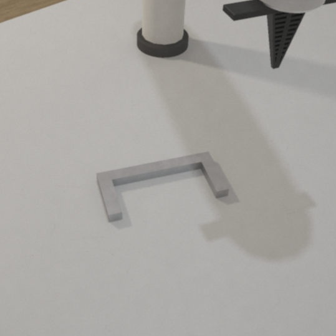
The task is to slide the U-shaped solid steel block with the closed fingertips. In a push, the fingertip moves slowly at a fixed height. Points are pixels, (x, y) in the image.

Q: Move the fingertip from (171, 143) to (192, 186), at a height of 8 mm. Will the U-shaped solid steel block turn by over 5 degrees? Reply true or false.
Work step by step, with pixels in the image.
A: In the image, it goes mostly down.
The center of mass is at (159, 177).
The push's line passes right of the center of mass.
Pushing down, right of the center of mass, turns it clockwise.
Answer: true
